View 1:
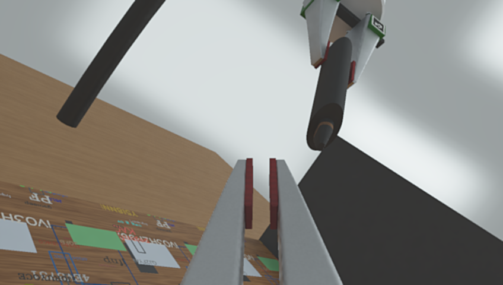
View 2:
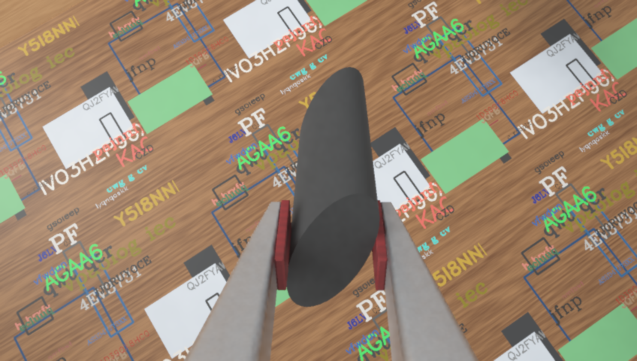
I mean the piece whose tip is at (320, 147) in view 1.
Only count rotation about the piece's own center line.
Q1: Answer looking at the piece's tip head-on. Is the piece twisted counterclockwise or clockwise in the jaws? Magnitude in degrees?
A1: counterclockwise, 22.4°
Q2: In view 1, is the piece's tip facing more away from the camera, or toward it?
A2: toward
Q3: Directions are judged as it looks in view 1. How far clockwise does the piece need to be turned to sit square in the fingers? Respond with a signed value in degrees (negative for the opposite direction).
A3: +22.4
